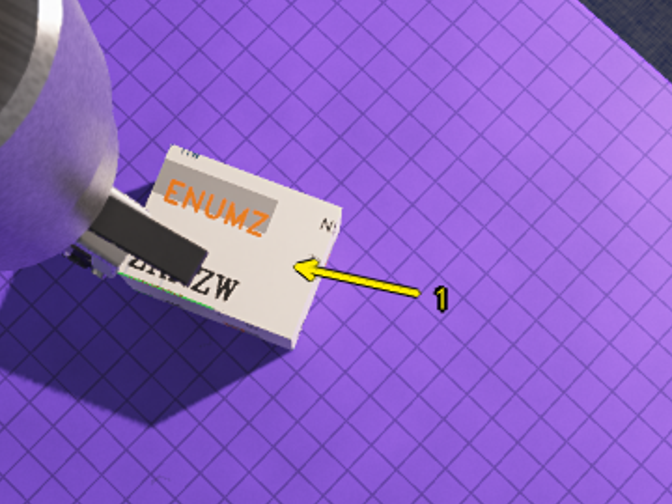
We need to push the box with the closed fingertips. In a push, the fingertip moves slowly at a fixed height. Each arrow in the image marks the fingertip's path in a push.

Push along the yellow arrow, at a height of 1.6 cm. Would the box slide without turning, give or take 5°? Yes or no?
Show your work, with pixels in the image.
The push goes from (416, 293) to (298, 267).
In the image, it goes mostly left.
The center of mass is at (233, 250).
The push's line passes through the center of mass.
Pushing left, through the center of mass, slides it with almost no turn.
Answer: Yes
